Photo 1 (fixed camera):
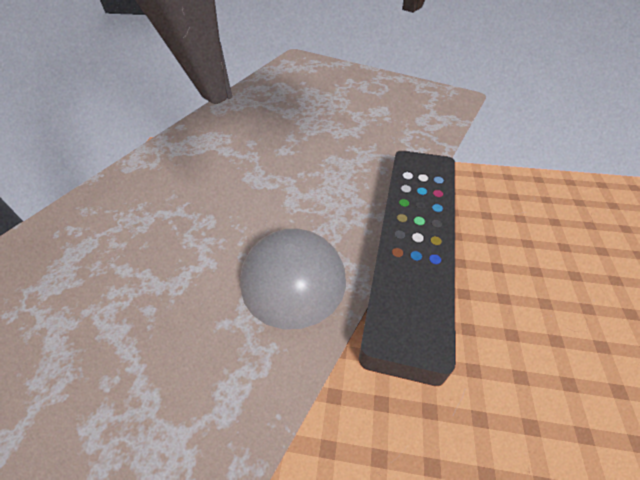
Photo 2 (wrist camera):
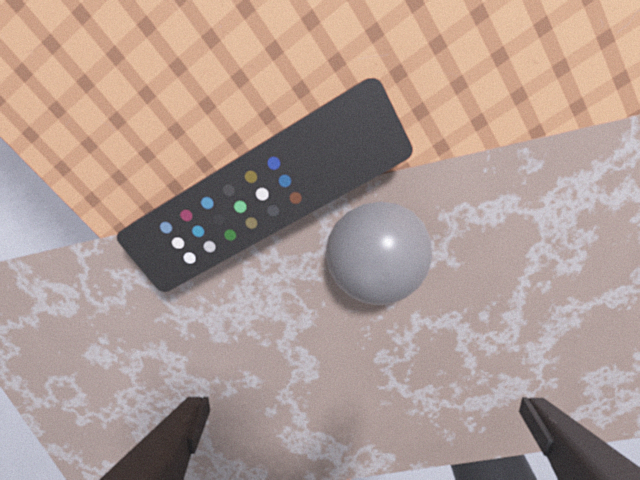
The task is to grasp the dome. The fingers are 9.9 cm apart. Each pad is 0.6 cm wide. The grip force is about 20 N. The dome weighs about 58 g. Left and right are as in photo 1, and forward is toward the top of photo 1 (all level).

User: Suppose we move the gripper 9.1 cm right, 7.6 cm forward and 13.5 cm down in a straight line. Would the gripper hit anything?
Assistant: Yes
